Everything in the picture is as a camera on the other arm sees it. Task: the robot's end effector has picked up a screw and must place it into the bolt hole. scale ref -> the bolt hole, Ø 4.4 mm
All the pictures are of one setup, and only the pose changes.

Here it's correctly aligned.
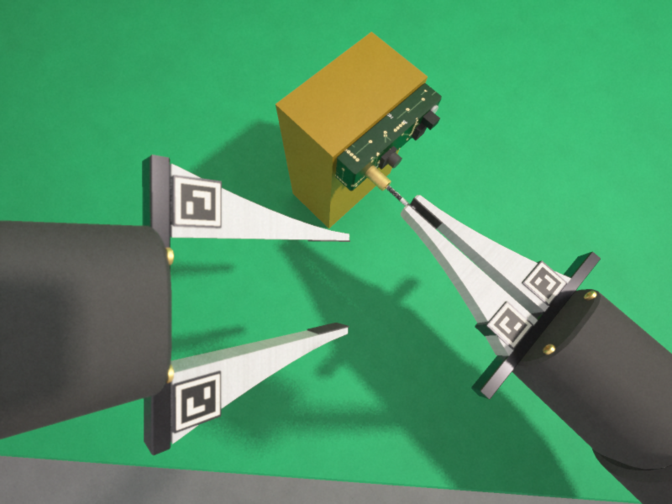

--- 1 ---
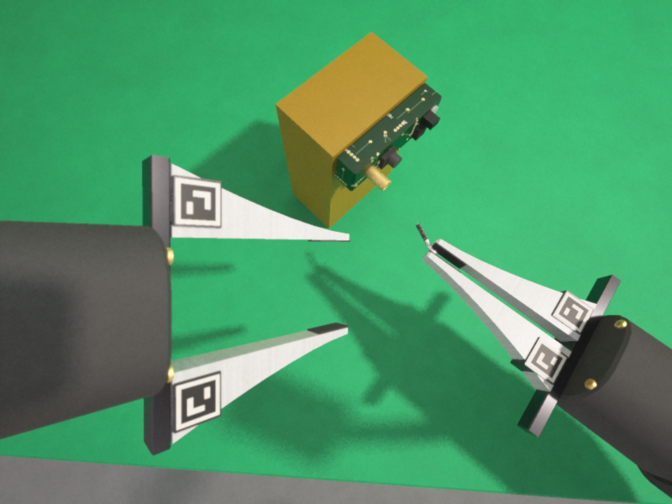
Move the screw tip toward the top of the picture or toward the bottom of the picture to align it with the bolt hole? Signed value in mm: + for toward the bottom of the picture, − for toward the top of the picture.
-4.2

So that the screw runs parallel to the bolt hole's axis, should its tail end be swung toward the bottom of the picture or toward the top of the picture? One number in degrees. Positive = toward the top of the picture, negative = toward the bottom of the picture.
19

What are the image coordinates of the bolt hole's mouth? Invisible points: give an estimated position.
(386, 186)

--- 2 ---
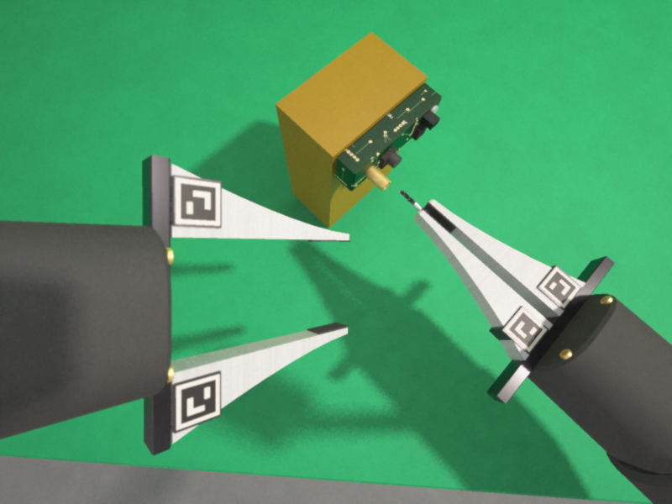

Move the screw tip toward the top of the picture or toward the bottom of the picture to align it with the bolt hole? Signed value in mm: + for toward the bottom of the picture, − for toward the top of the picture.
3.3

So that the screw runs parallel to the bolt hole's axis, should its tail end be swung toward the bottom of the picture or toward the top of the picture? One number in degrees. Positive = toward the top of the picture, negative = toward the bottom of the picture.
1

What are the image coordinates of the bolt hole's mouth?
(386, 186)

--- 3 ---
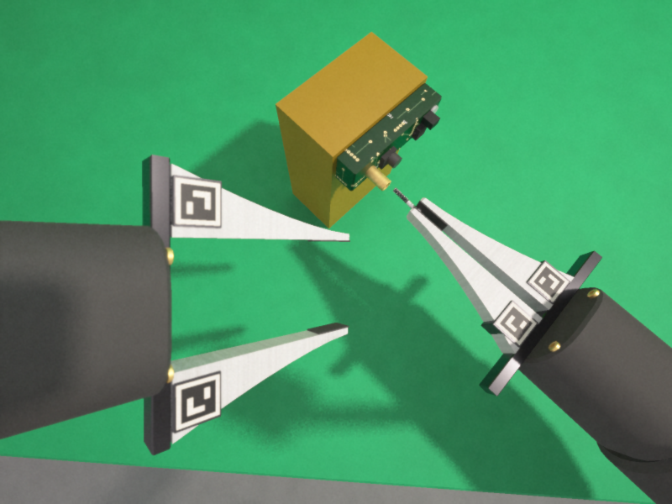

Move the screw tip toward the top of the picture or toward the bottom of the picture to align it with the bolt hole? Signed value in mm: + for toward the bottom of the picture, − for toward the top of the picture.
1.7

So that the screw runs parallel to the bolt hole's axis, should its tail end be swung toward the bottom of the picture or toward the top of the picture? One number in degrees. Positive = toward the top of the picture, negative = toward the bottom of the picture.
2

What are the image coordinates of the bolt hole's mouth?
(386, 186)

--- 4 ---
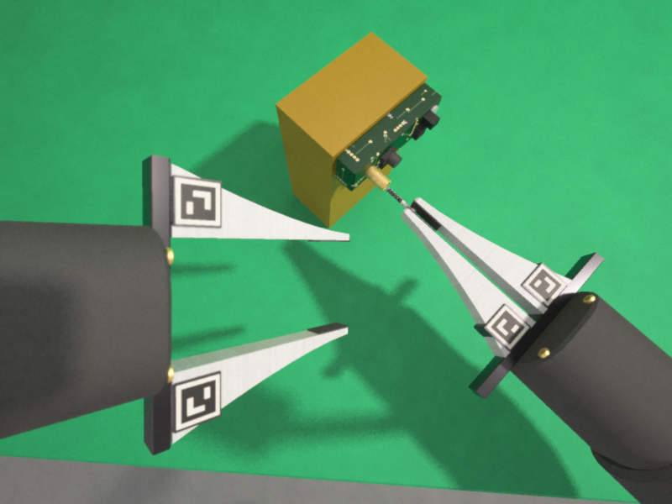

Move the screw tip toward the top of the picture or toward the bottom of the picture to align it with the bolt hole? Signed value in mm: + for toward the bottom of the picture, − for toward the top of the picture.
-0.8

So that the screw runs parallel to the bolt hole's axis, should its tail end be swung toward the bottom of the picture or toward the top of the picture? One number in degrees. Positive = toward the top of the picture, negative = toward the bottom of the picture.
0

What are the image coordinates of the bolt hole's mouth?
(386, 186)
